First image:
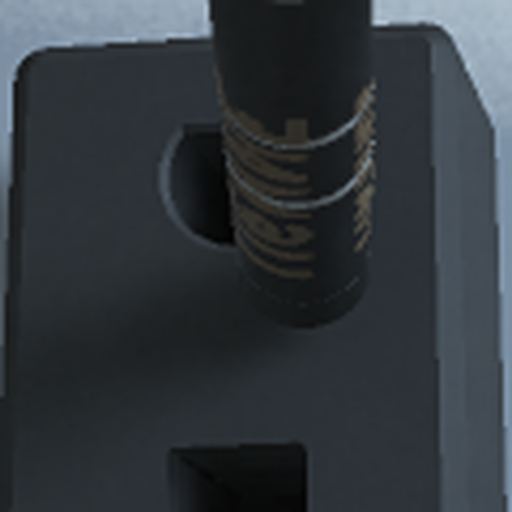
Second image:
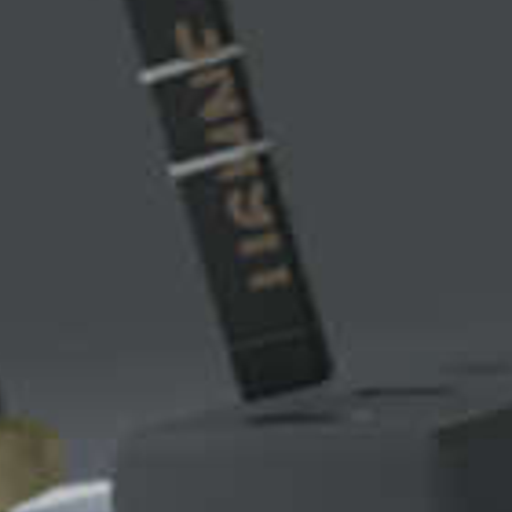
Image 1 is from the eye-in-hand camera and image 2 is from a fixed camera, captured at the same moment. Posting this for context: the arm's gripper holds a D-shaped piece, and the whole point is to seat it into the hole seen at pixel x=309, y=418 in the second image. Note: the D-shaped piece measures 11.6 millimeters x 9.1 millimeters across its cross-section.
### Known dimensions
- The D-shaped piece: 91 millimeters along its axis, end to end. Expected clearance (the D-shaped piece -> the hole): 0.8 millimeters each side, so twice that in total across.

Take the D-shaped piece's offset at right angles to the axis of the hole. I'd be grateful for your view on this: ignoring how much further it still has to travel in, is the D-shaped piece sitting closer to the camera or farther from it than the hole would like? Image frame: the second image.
farther
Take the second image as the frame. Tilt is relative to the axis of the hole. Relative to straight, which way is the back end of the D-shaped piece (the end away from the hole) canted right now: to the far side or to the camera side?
Camera side
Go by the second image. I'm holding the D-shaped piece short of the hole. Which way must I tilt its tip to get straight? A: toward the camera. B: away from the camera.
A
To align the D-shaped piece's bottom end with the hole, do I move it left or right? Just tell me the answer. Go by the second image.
right
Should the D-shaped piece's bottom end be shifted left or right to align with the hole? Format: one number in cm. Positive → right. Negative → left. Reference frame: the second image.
0.20
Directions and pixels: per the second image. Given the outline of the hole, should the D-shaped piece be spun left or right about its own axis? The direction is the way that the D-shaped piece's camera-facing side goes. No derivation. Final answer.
left
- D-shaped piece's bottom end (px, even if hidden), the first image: (305, 267)
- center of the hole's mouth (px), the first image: (238, 172)
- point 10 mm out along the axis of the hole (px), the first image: (212, 142)
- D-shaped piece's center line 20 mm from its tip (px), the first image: (300, 177)
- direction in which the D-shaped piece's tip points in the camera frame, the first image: [-0.01, 0.49, 0.87]
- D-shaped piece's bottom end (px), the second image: (289, 389)
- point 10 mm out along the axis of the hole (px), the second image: (302, 328)
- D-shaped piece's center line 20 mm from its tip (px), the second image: (240, 224)
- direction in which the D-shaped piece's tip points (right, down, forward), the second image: [0.28, 0.96, 0.00]
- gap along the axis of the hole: 0.23 cm
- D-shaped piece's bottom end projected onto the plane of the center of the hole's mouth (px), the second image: (290, 409)
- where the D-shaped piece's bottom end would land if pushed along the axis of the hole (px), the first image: (310, 273)
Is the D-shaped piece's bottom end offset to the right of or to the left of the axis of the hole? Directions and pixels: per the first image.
right
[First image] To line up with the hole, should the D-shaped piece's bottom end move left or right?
left
